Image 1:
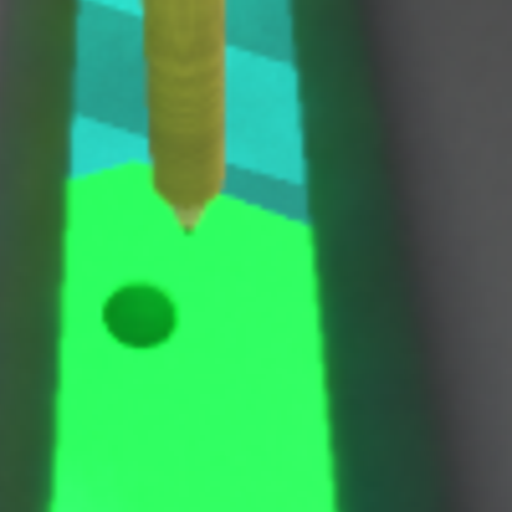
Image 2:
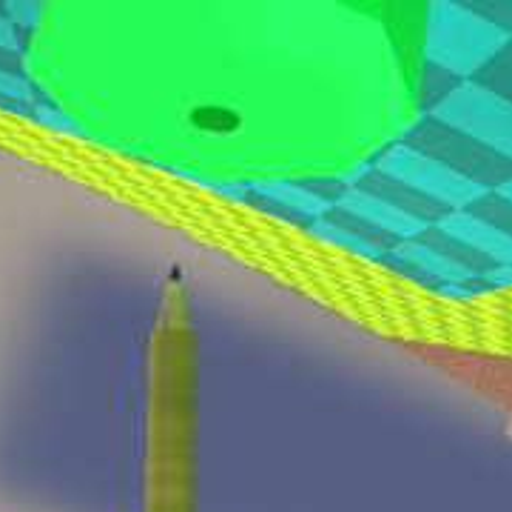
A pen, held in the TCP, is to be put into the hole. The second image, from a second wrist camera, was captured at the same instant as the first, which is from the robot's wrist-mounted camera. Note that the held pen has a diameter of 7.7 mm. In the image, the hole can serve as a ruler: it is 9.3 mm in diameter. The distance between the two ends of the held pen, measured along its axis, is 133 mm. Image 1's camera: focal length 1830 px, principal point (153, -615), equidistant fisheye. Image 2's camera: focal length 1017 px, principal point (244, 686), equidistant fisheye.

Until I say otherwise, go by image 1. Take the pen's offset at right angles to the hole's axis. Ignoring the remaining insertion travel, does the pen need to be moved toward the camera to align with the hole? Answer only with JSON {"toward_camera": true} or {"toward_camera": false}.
{"toward_camera": false}
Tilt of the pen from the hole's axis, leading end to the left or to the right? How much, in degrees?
8 deg right
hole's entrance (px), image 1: (139, 314)
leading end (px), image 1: (188, 232)
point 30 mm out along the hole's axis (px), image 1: (171, 207)
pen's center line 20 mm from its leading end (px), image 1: (186, 144)
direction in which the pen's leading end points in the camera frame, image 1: [0.02, 0.81, 0.59]
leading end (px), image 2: (175, 265)
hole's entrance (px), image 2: (216, 121)
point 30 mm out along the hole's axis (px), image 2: (187, 262)
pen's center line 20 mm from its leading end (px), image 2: (172, 376)
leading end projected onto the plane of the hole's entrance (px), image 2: (208, 106)
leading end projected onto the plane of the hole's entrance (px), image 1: (151, 347)
